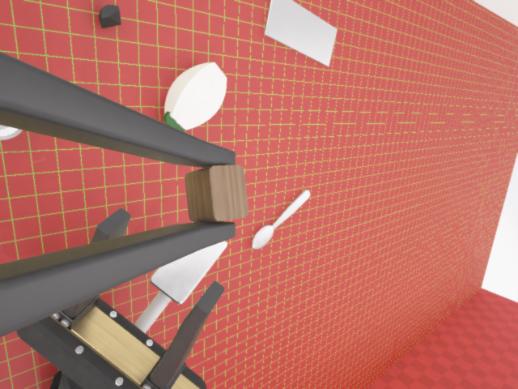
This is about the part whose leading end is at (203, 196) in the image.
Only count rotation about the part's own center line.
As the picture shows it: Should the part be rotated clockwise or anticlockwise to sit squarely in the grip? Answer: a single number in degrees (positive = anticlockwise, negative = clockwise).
-4.3
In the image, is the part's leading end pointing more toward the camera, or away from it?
away
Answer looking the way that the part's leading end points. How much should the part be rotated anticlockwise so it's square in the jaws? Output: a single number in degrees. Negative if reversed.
-4.3
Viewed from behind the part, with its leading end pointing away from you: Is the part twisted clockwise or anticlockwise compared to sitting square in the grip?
anticlockwise
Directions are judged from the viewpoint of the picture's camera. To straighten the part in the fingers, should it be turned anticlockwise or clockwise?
clockwise
